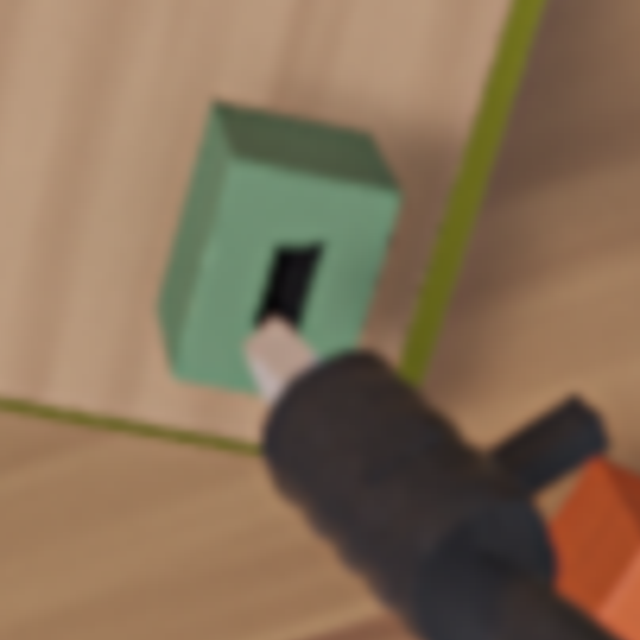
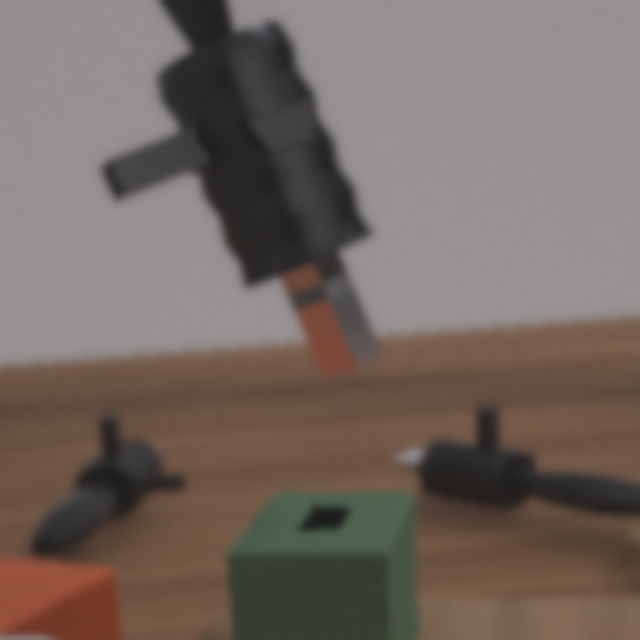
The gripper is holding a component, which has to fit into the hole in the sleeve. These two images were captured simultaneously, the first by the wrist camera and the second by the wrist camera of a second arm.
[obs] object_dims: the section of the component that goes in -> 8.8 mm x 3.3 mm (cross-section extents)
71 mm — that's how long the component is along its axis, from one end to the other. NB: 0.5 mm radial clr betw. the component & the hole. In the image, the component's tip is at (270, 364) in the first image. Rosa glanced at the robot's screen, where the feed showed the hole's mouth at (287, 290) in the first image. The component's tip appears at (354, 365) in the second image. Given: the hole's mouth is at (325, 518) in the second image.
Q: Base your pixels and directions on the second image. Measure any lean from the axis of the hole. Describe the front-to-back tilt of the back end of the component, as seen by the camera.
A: Leaning away from the camera

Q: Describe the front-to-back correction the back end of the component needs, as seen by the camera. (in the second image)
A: Leaning toward the camera

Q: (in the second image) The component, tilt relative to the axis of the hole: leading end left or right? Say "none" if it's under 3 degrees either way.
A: right

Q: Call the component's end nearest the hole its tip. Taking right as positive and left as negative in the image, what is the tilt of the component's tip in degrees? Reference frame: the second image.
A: 21°

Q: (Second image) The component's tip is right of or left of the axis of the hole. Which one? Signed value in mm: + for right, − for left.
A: +3.6

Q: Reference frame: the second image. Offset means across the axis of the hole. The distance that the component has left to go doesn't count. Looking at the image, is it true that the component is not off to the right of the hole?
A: No

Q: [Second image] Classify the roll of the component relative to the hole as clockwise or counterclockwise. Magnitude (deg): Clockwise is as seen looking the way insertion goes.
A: 37 degrees counterclockwise

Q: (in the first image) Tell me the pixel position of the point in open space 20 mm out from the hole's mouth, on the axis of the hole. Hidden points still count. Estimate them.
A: (324, 394)

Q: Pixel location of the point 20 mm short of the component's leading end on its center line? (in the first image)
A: (400, 495)

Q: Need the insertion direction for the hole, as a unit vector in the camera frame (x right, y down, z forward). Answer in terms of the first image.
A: [-0.13, -0.37, 0.92]

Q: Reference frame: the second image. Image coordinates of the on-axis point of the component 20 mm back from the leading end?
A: (269, 169)

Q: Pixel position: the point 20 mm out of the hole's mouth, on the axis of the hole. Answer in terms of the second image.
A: (314, 316)

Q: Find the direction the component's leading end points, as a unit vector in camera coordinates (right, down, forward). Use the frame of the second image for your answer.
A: [0.39, 0.90, 0.21]

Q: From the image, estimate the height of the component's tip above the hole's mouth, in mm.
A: 15.1

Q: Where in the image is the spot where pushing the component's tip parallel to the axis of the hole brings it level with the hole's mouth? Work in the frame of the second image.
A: (362, 516)

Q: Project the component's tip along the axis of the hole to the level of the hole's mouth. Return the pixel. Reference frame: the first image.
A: (245, 287)
